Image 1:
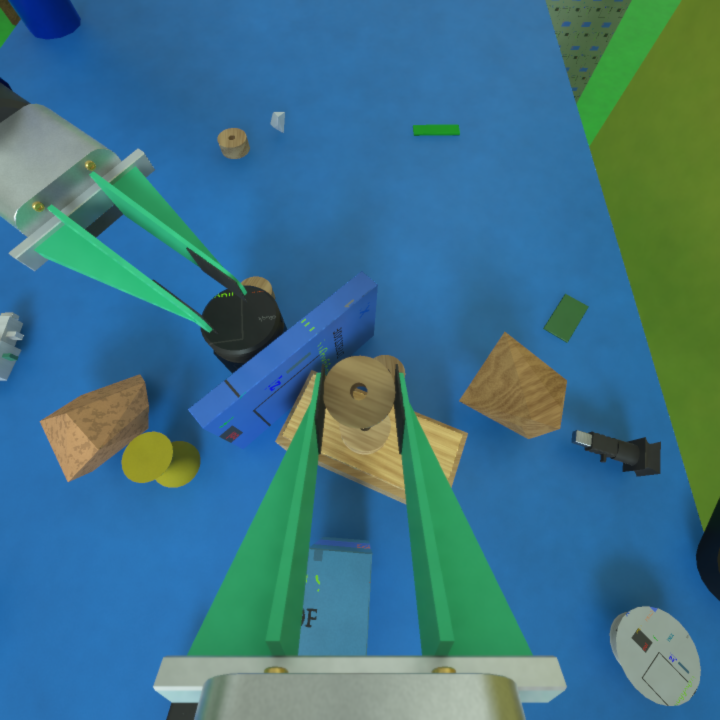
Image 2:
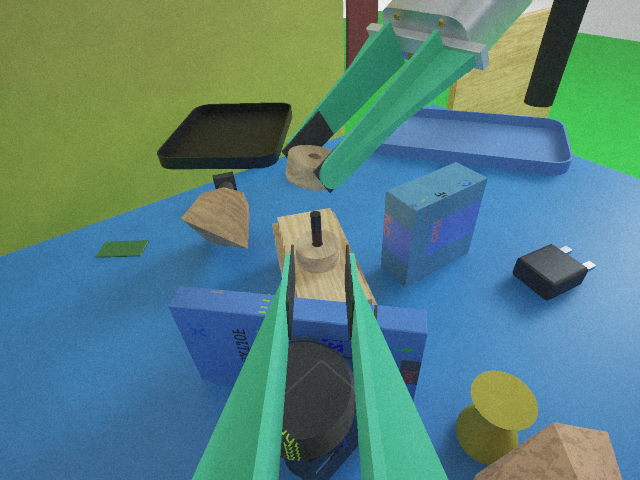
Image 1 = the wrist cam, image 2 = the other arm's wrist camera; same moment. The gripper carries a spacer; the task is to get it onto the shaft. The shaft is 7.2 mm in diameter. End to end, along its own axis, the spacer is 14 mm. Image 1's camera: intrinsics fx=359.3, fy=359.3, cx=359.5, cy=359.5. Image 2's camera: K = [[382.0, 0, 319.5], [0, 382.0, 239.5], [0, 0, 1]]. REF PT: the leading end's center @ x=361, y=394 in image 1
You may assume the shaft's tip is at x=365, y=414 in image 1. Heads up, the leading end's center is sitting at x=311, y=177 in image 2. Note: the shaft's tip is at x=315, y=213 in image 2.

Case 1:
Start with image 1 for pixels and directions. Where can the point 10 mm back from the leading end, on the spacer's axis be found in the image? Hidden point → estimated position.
x=359, y=392
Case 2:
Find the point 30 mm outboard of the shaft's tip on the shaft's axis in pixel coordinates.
x=366, y=399
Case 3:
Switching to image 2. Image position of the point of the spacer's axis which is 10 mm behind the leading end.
x=314, y=162
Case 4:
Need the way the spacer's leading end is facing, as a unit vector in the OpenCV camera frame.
[-0.16, 0.79, 0.58]
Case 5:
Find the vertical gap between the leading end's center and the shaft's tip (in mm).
30.0 mm
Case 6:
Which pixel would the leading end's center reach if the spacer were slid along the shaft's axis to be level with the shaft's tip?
x=314, y=217
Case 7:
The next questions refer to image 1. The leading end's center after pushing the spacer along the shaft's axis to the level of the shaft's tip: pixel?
x=360, y=410
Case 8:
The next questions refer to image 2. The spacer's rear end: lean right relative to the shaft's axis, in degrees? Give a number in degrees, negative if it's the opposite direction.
12
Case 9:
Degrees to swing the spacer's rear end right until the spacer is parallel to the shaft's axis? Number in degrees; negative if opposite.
-12
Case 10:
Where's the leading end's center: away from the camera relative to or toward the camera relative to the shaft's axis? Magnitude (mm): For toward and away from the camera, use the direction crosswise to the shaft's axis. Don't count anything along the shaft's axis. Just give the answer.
Toward, 3.5 mm
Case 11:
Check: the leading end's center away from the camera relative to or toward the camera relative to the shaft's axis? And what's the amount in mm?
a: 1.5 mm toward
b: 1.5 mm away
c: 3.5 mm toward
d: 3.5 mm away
c
